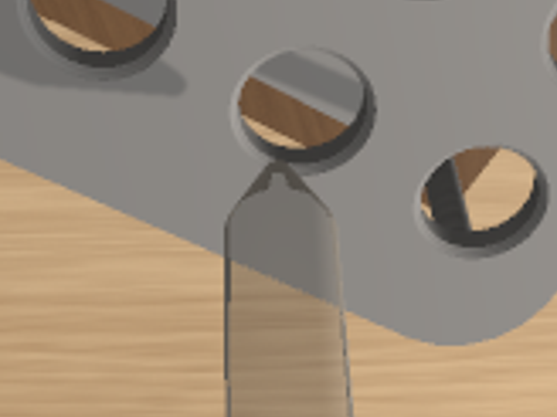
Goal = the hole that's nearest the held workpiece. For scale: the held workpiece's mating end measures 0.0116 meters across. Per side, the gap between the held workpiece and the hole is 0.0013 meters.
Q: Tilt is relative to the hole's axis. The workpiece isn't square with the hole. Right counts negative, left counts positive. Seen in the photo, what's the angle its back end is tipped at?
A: 2.0°

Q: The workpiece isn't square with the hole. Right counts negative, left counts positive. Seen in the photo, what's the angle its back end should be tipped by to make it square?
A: -2.0°

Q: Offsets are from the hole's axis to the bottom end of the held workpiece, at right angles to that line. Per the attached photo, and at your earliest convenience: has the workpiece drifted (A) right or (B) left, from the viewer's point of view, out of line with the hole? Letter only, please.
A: B

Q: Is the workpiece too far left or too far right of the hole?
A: left

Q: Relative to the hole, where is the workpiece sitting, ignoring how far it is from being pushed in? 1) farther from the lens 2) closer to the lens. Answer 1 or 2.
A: 1

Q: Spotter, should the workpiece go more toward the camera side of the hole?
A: Yes

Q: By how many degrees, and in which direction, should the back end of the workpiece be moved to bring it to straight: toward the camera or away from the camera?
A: 3.2°, toward the camera

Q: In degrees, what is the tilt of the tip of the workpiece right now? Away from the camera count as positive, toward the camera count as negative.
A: -3.2°
